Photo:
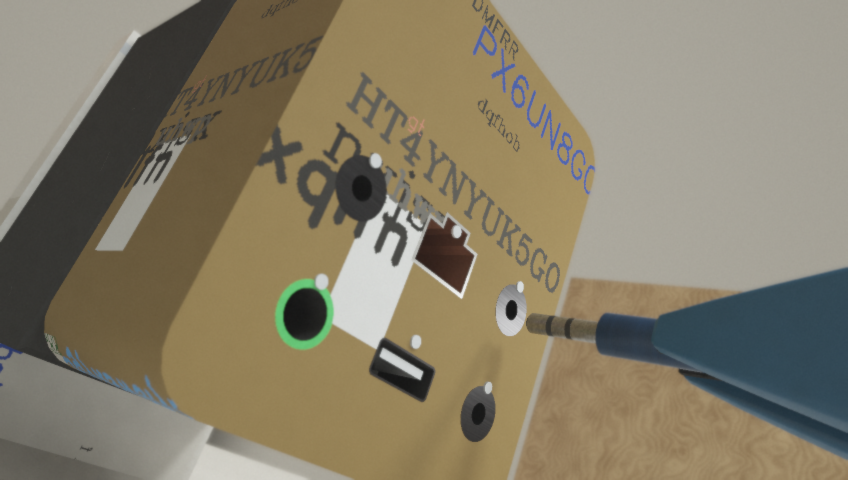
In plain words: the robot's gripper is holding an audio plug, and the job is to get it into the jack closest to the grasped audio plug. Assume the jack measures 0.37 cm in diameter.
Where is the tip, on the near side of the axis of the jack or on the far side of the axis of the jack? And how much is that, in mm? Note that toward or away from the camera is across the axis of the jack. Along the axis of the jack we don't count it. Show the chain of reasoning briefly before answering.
Tip at [529, 322], jack at [511, 310]
Gap along the axis ≈ 4.9 mm
Pushed straight in, it lands at [506, 320]
Its miss has a component of 3.7 px to the near side
Scale that way ≈ 3.32 px/mm
Offset = 3.7 / 3.32 = 1.1 mm
Answer: 1.1 mm to the near side
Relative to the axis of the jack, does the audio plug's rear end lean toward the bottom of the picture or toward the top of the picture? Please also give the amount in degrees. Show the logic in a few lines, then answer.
Tip at [529, 322]
20 mm back along its center line: [642, 339]
If it were straight, that would be at [641, 334]
The difference has a component of 5.1 px toward the bottom of the picture
At about 6.69 px/mm, that's 5.1 / 6.69 = 0.8 mm
Its rear end leans asin(0.8 / 20) = 2° that way, so its tip points toward the top of the picture
Answer: 2 degrees down
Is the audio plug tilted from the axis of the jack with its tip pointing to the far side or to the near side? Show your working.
Tip at [529, 322]
20 mm back along its center line: [642, 339]
If it were straight, that would be at [641, 334]
The difference has a component of 1.8 px to the far side
At about 2.92 px/mm, that's 1.8 / 2.92 = 0.6 mm
Its rear end leans asin(0.6 / 20) = 2° that way, so its tip points to the near side
Answer: Near side
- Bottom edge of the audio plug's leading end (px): [529, 329]
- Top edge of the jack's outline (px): [512, 299]
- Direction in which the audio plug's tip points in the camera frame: [-0.73, -0.04, 0.68]
